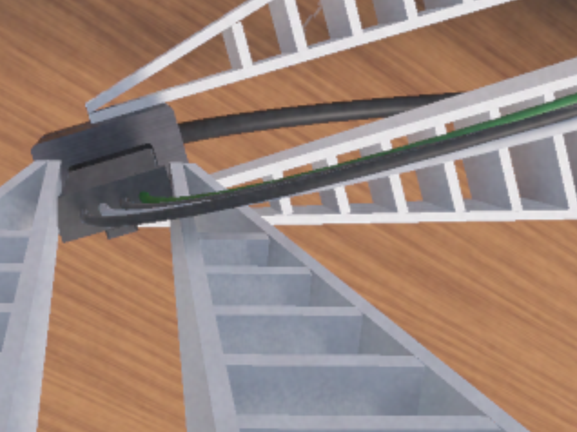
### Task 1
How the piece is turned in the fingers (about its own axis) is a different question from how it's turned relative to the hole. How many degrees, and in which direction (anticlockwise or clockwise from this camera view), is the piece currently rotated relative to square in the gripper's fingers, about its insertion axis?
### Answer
17°, anticlockwise
